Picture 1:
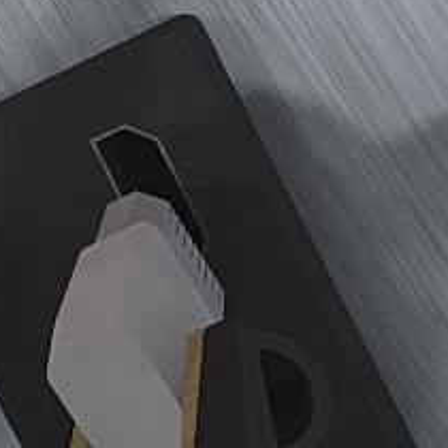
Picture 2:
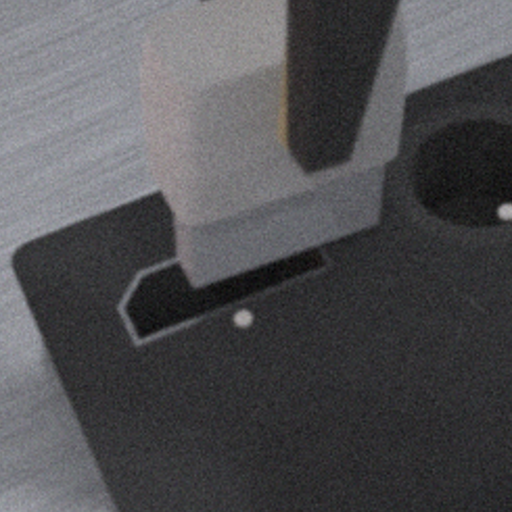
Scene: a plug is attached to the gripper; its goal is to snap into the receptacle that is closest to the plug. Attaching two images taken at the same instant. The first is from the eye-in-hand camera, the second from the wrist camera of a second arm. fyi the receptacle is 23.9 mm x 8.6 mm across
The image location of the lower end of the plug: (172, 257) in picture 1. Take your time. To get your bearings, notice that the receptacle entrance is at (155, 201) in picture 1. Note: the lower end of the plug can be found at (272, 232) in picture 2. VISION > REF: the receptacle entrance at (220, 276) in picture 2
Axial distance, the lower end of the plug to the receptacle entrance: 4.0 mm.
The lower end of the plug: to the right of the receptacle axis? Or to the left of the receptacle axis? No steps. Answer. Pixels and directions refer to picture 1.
right
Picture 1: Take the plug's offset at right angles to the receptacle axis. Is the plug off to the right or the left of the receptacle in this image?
The right
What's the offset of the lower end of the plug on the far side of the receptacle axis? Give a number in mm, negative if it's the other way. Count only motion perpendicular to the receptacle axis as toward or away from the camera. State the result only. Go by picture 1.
5
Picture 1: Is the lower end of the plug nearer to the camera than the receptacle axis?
no
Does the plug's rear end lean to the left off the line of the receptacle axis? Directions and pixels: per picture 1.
no
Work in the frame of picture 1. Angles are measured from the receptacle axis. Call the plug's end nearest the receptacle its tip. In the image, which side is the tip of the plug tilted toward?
Left
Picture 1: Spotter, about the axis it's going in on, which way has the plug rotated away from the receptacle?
Counterclockwise
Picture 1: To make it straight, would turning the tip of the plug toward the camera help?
No
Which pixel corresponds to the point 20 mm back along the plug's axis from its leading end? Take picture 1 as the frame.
(155, 363)
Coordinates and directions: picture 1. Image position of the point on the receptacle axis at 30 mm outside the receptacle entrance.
(107, 325)
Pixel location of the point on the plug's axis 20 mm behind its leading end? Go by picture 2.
(274, 100)
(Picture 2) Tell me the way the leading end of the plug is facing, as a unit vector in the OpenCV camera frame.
[-0.04, 0.49, 0.87]
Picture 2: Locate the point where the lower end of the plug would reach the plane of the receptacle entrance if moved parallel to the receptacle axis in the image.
(276, 254)
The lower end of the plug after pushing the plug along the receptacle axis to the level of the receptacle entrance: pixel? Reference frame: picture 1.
(176, 243)
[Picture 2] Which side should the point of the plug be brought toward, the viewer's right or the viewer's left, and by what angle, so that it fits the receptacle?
The viewer's right, 6°
